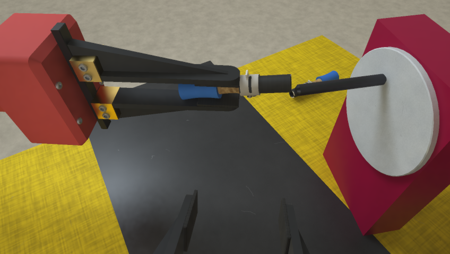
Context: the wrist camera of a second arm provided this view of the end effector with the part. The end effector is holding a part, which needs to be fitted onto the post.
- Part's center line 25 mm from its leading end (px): x=254, y=84
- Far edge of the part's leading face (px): x=291, y=83
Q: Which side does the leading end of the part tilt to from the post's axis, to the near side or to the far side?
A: Near side
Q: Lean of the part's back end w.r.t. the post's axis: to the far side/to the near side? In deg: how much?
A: 21° to the far side
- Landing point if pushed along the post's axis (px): x=298, y=82
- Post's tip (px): x=295, y=90
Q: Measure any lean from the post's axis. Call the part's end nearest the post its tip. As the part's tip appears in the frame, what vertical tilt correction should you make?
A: Tip tilted up
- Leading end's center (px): x=291, y=83
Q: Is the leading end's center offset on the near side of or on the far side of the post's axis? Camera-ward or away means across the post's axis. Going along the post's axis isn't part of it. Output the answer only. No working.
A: Near side
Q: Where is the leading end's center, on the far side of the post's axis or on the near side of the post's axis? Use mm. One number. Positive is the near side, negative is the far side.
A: 6
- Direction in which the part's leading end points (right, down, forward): [0.97, -0.01, -0.25]
